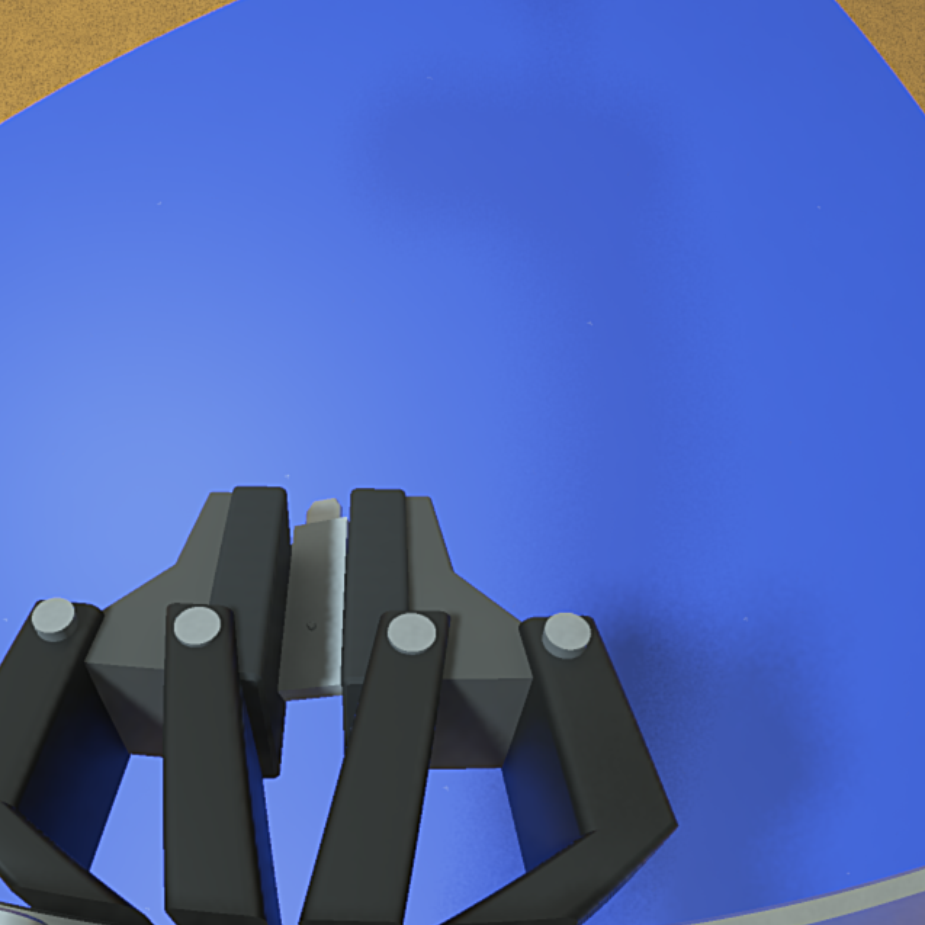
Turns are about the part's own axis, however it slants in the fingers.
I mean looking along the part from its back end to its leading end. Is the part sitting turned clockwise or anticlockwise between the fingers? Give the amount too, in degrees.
anticlockwise, 15.9 degrees
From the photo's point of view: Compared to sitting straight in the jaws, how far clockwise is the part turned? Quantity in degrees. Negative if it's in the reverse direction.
-15.9
